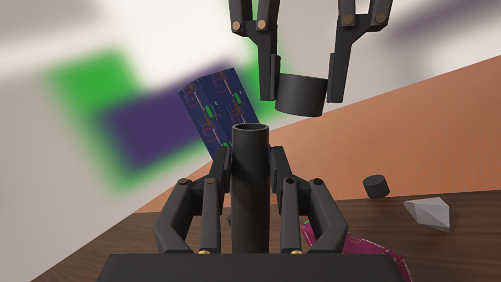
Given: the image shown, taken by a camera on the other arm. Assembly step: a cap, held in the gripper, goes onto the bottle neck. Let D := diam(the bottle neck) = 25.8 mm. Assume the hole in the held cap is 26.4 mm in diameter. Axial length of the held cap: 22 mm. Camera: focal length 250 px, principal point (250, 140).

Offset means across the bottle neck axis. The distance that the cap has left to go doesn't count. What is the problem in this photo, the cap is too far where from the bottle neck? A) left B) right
B
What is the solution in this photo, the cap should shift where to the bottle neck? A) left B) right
A
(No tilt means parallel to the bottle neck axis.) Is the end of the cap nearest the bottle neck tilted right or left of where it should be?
left
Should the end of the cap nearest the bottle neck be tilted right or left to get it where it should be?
right
